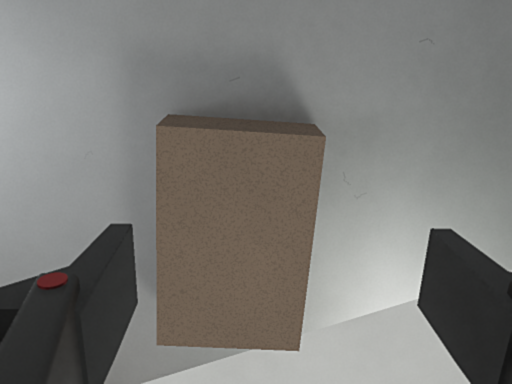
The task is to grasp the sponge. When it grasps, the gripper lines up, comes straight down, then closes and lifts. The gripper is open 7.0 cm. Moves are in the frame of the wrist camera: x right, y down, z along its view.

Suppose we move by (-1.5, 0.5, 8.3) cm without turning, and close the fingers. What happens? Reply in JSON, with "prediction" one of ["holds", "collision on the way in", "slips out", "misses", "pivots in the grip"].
{"prediction": "holds"}

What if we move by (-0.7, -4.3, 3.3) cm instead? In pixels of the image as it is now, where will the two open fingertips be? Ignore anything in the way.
(142, 112) and (362, 117)
